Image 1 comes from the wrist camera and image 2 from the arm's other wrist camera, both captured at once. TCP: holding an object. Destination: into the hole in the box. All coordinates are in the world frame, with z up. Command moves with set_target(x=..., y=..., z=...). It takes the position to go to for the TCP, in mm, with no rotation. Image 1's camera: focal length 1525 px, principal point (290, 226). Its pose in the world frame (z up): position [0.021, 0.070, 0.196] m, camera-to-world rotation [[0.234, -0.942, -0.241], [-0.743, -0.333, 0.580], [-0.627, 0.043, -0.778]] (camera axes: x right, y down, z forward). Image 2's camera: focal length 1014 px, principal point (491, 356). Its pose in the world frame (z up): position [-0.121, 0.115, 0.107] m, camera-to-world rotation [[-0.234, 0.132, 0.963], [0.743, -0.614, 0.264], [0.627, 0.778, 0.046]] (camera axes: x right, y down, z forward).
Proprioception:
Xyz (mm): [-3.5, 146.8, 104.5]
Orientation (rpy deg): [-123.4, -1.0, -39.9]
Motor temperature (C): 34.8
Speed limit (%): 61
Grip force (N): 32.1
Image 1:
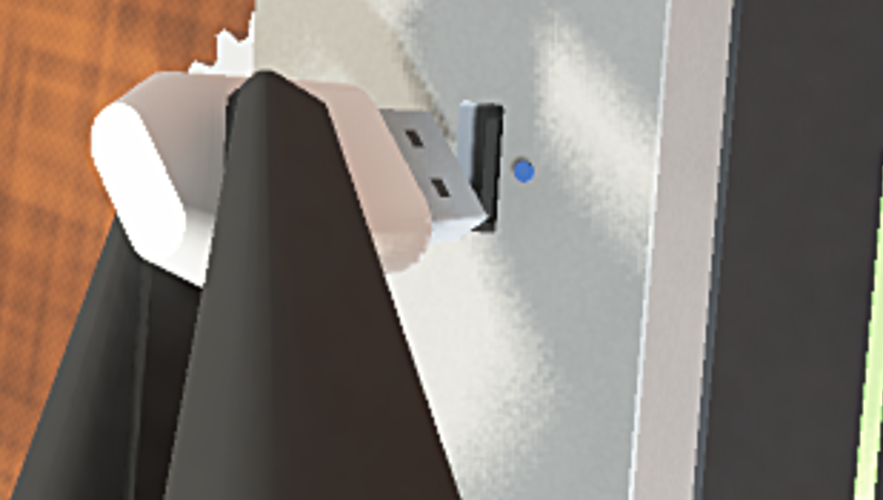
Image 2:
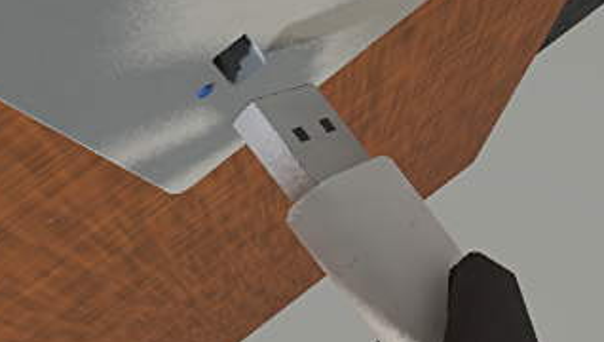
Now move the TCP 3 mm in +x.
set_target(x=-0.5, y=146.8, z=104.5)

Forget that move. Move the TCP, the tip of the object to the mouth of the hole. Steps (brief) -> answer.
Now at [-3.5, 146.8, 104.5]
Move by [0.7, 0.2, -6.1]
x: -3.5 + 0.7 = -2.8
y: 146.8 + 0.2 = 147.0
z: 104.5 - 6.1 = 98.4
Final answer: set_target(x=-2.8, y=147.0, z=98.4)
